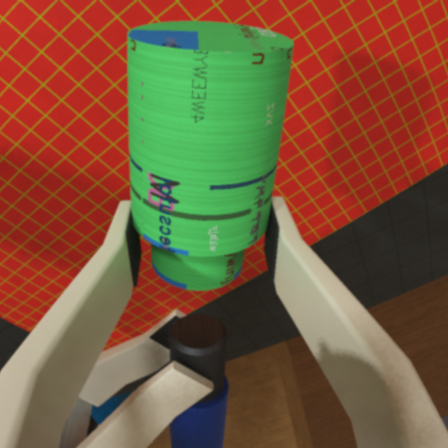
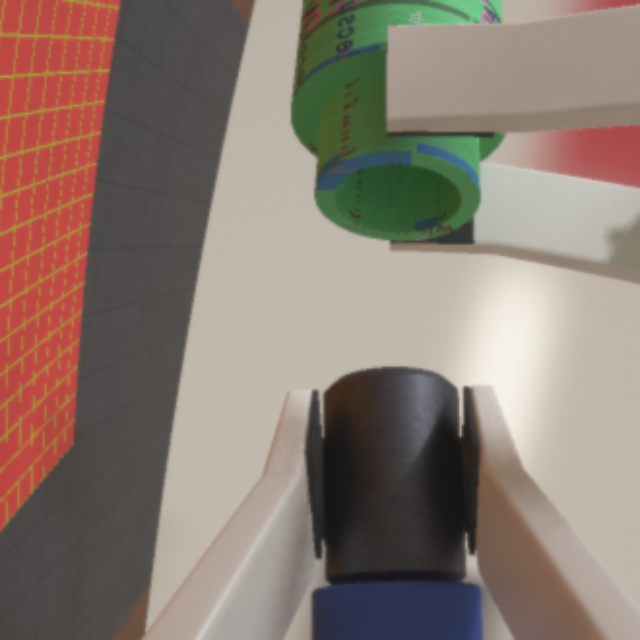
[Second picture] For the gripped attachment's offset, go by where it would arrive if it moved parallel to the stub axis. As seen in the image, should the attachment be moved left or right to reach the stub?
Left

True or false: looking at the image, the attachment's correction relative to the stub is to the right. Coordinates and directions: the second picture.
False

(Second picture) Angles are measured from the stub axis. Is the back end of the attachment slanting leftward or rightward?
It slants rightward.

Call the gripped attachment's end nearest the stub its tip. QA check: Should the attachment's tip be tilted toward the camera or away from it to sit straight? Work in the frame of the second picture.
The tip should be tilted 3° away from the camera.

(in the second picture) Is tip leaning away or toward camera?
toward

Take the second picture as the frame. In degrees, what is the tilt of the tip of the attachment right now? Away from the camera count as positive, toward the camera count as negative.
-3°
